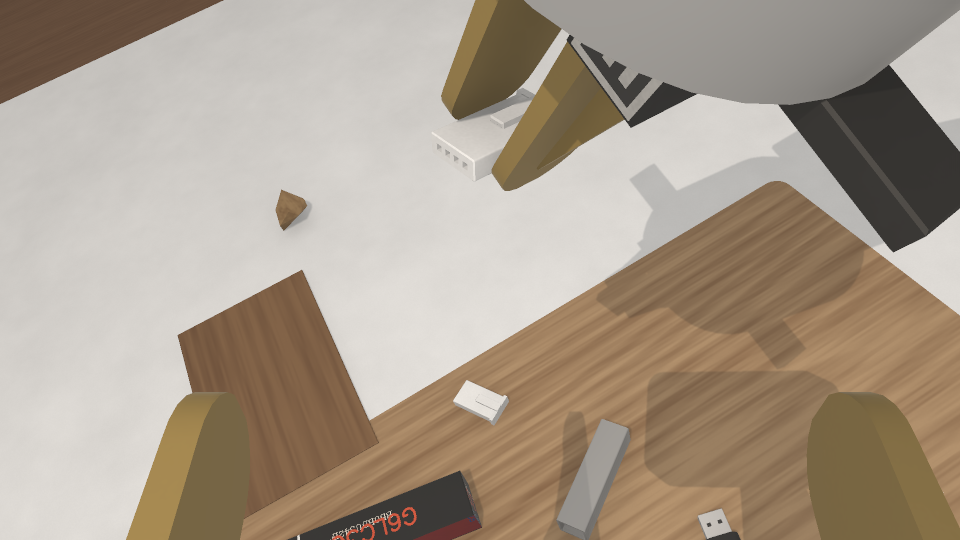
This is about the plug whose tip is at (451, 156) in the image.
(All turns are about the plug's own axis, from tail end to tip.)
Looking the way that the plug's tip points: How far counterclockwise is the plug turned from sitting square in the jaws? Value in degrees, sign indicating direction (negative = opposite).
-31

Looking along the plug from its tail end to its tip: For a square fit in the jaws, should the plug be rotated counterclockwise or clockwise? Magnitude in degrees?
Counterclockwise, 31°

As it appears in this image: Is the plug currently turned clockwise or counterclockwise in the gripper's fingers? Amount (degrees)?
Counterclockwise, 31°

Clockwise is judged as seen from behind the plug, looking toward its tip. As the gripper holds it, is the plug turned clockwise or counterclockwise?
Clockwise
